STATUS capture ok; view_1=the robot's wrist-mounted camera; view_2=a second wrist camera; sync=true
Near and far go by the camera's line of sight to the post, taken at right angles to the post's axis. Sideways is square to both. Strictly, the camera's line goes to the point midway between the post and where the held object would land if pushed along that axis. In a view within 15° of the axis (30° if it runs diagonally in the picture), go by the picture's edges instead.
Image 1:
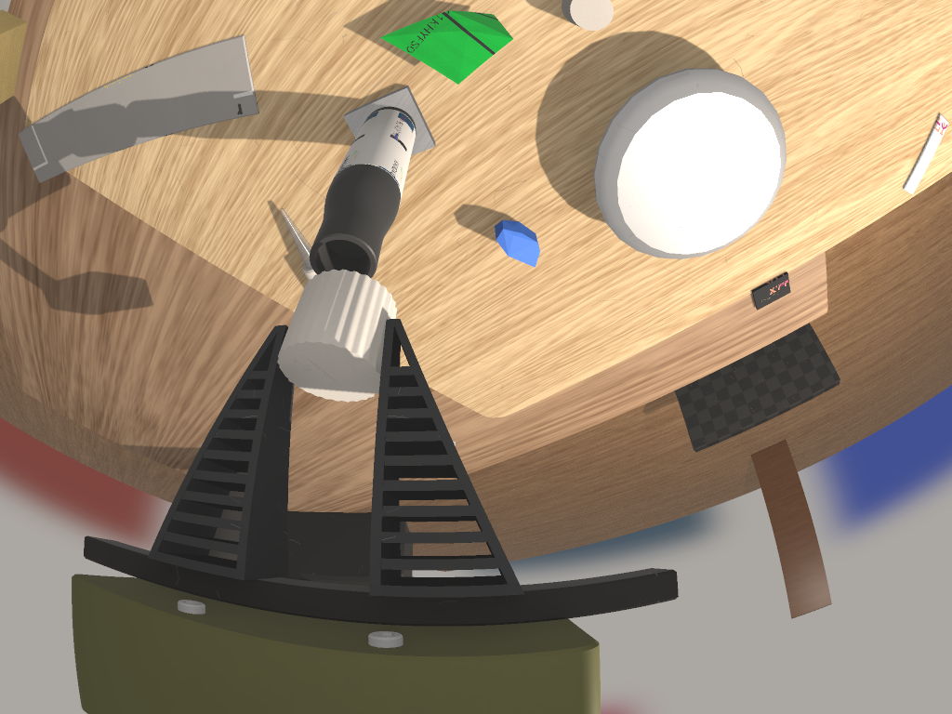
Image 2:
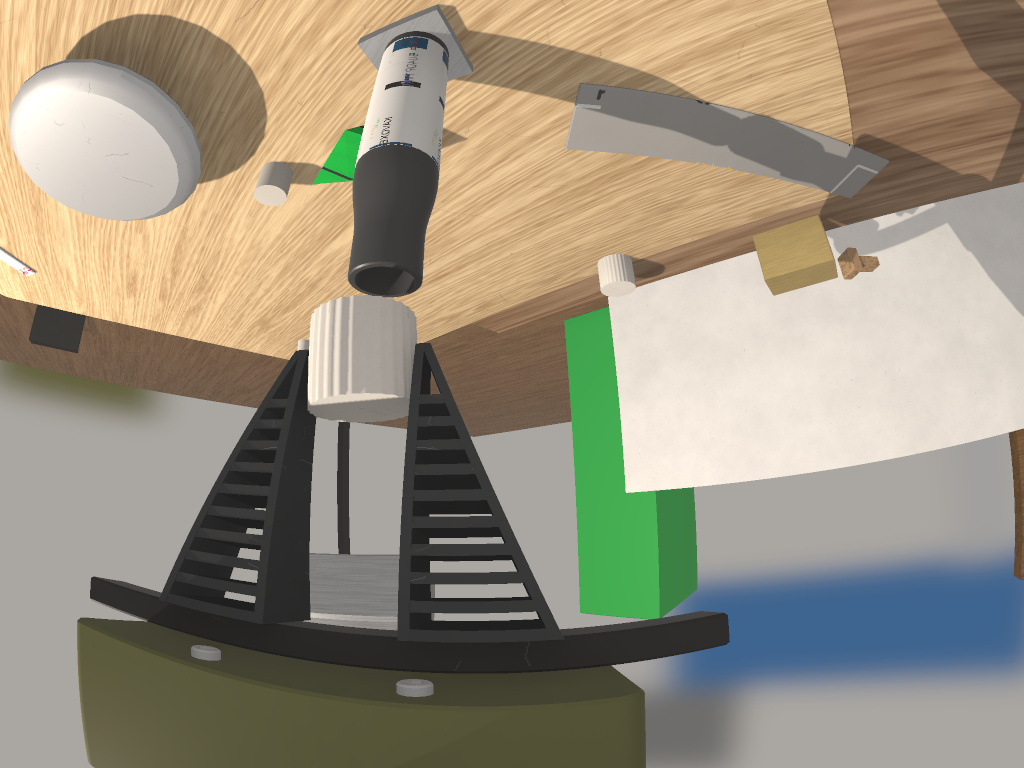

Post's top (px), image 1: (342, 262)
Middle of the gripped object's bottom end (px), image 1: (349, 304)
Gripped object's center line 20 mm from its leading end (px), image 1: (329, 373)
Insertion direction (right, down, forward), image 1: [-0.03, -0.79, 0.61]
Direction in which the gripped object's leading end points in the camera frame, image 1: [0.04, -0.82, 0.57]
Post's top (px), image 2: (384, 281)
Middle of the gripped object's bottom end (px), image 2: (363, 320)
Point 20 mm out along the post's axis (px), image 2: (379, 360)
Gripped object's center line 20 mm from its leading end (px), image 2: (363, 407)
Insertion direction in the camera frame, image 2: [-0.04, -0.97, 0.25]
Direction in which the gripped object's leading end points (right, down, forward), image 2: [-0.11, -0.95, 0.29]
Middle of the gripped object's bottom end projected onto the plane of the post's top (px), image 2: (367, 274)
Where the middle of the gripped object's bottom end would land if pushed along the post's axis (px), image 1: (357, 273)
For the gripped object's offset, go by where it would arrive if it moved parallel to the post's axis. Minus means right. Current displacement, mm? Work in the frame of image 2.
4.3 mm
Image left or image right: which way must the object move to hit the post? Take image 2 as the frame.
Image right
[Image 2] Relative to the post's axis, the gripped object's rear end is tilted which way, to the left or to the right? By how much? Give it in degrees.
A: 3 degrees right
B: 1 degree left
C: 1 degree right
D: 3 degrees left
A
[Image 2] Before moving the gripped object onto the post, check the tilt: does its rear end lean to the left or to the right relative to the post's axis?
Right
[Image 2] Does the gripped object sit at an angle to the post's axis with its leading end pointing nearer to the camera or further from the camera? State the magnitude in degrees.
Further, 4 degrees
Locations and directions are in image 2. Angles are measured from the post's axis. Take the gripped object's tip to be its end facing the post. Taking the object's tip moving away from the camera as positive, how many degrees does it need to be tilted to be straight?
-4°
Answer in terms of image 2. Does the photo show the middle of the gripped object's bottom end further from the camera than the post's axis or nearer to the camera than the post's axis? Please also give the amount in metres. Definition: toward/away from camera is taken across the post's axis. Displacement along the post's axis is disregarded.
Nearer, 0.0029 m
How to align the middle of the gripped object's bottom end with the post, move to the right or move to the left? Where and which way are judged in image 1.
Left
